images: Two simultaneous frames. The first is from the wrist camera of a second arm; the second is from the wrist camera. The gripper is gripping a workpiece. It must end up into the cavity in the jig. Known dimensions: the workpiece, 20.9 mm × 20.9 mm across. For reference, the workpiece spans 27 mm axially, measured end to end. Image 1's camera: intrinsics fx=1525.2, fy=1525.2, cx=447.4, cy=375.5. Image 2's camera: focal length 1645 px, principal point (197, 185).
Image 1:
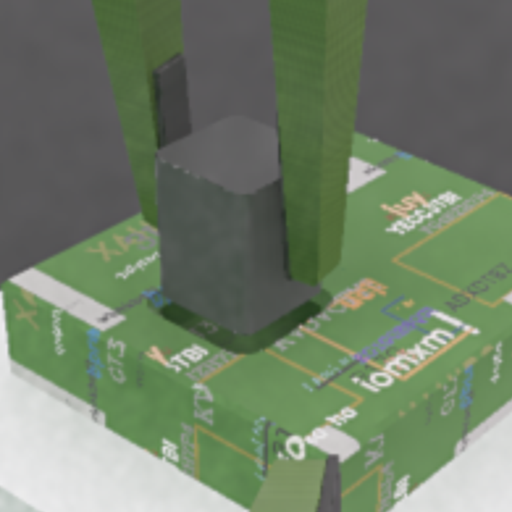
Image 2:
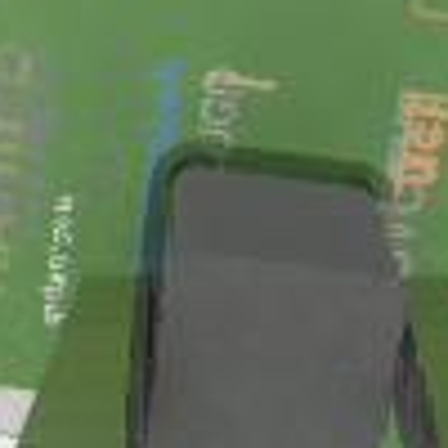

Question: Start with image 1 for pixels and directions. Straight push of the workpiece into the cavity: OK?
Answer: Yes. It's lined up and straight, so push it straight in.
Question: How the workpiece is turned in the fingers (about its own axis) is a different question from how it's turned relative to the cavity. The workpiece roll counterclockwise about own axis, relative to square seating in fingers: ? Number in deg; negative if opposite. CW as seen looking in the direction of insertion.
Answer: -8
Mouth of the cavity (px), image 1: (240, 301)
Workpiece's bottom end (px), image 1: (241, 291)
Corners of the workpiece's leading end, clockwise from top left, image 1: (155, 293), (238, 246), (327, 289), (245, 339)
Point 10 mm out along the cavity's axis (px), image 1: (240, 252)
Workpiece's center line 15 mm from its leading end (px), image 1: (241, 215)
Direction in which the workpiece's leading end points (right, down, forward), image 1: [-0.07, 0.81, 0.58]
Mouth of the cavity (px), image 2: (262, 269)
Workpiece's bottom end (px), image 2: (263, 273)
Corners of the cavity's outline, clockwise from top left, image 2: (172, 156), (382, 183), (348, 377), (145, 351)
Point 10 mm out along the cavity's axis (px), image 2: (266, 303)
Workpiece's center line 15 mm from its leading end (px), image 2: (268, 328)
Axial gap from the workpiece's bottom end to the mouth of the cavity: 2 mm
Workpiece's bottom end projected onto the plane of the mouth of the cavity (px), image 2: (262, 267)
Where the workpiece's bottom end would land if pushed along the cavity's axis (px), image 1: (241, 300)
